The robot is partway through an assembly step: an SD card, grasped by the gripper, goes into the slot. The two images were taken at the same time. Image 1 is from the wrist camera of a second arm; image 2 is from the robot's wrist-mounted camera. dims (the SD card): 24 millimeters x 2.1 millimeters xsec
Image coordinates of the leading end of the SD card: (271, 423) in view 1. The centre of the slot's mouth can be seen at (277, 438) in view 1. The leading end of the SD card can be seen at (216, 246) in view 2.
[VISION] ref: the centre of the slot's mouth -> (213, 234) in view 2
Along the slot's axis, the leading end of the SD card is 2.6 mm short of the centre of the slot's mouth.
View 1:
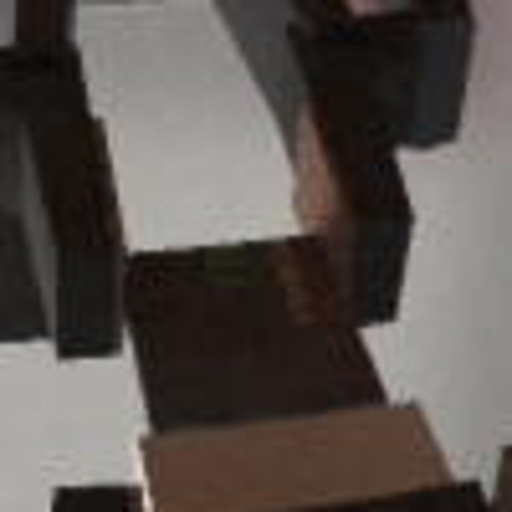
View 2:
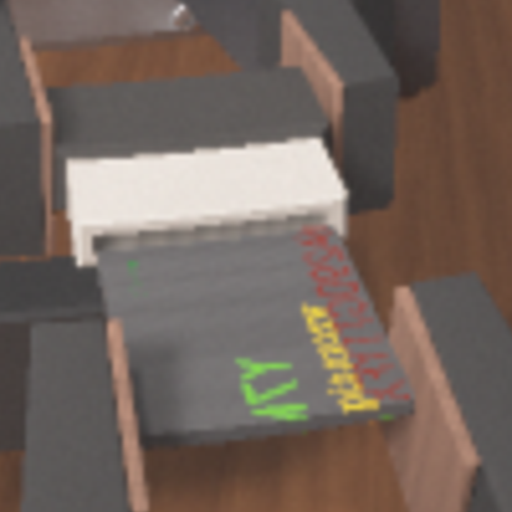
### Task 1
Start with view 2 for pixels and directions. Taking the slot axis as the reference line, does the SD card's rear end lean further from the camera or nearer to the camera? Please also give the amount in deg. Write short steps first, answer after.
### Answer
If it were straight, the SD card would be seen about 34° from end-on
It's seen about 34° from end-on
Its rear end leans 34 - 34 = 0°
Answer: 0°

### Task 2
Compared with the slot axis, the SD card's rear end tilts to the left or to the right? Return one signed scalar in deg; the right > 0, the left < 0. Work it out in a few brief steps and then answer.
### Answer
Leading end at (216, 246)
30 mm back along its center line: (271, 415)
If it were straight, that would be at (269, 414)
The difference has a component of 1.6 px to the right
At about 12.0 px/mm, that's 1.6 / 12.0 = 0.1 mm
Its rear end leans asin(0.1 / 30) = 0° that way
Answer: 0
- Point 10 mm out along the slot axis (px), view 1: (257, 378)
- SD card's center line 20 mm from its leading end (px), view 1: (236, 309)
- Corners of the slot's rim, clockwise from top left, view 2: (93, 234), (331, 210), (330, 230), (93, 254)
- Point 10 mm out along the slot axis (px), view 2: (228, 283)
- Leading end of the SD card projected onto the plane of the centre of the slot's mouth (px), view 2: (212, 234)
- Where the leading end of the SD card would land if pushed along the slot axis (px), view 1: (276, 439)

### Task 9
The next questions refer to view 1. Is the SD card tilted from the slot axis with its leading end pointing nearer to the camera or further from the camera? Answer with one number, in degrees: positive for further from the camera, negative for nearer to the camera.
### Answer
0
